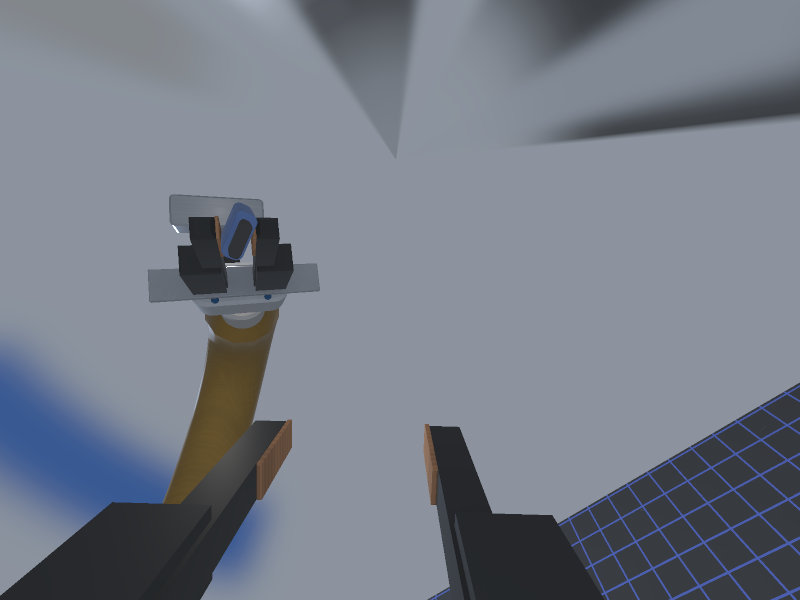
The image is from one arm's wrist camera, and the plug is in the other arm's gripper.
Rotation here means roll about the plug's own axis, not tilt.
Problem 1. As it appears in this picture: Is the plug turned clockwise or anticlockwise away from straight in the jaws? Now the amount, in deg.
Clockwise, 25°
